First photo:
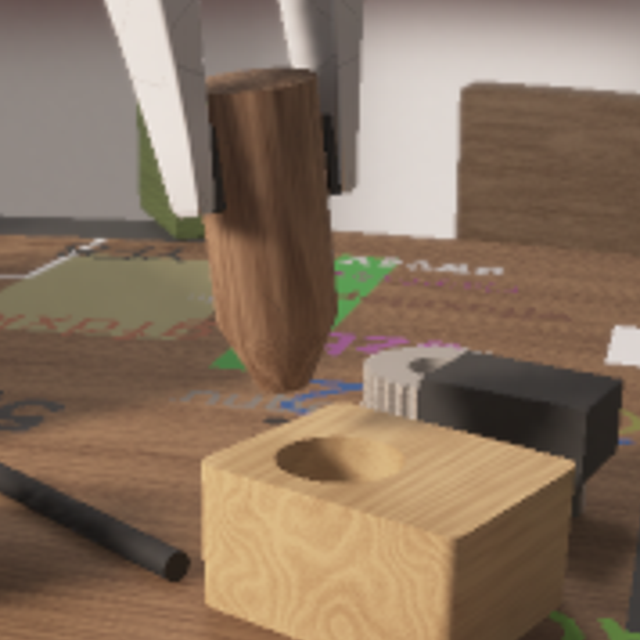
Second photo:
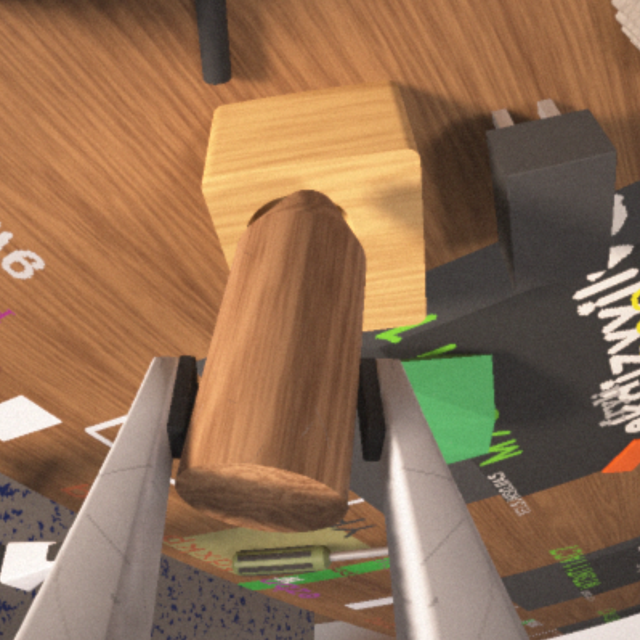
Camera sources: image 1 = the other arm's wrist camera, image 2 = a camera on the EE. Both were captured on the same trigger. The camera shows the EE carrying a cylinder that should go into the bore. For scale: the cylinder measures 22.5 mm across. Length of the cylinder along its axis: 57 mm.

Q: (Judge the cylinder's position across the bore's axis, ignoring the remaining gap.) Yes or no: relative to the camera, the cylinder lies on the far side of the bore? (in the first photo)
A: Yes
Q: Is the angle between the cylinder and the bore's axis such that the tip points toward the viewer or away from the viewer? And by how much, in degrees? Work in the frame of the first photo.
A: 5 deg away
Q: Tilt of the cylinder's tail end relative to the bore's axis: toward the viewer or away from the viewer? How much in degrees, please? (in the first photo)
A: 5 deg toward
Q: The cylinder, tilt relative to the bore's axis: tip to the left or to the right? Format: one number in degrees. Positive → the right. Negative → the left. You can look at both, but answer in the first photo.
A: 6
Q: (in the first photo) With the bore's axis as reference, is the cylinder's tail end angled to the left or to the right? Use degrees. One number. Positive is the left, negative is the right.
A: 6
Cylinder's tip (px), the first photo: (284, 382)
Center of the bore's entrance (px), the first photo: (339, 458)
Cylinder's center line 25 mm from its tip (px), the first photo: (271, 255)
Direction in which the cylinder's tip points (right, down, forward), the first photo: [0.10, 0.84, 0.53]
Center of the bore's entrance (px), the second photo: (300, 237)
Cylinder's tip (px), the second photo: (309, 210)
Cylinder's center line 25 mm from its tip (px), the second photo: (292, 312)
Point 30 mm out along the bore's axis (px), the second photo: (303, 349)
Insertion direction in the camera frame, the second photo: [0.01, -0.70, 0.71]
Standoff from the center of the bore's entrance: 10 mm
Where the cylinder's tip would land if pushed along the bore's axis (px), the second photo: (307, 177)
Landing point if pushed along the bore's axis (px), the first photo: (284, 434)
